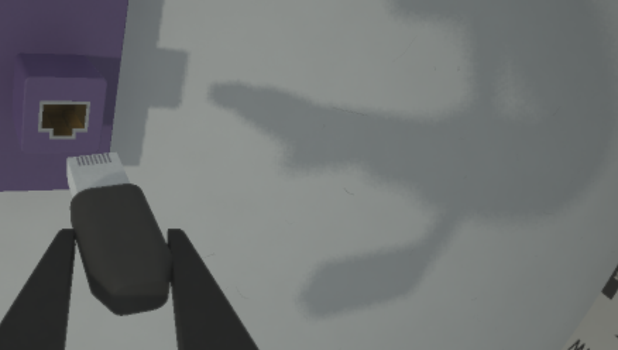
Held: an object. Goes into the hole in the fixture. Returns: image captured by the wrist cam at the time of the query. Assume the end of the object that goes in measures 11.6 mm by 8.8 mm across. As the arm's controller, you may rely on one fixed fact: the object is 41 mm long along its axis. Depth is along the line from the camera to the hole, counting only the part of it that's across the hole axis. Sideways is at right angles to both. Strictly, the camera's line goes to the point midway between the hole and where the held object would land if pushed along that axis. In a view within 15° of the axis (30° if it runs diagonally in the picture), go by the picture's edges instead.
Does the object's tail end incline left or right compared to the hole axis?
left
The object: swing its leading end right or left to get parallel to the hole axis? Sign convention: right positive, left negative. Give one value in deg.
-5
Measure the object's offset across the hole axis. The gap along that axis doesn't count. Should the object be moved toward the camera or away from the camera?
toward the camera
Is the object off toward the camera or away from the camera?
away from the camera
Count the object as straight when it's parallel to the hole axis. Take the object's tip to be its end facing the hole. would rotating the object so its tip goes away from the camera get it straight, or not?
yes
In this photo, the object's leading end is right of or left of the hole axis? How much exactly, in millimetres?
0.3 mm right
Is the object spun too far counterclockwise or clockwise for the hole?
Counterclockwise
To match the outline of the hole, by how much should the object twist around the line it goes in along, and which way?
Clockwise, 7°.
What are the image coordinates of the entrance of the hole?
(64, 116)
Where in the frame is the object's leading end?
(91, 165)
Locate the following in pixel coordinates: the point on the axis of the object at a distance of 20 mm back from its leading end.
(112, 222)
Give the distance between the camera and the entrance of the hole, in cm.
15.1 cm
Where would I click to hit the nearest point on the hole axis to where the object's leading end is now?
(86, 159)
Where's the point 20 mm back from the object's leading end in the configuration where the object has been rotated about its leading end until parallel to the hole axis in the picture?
(114, 209)
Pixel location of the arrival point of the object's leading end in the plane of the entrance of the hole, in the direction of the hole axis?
(68, 122)
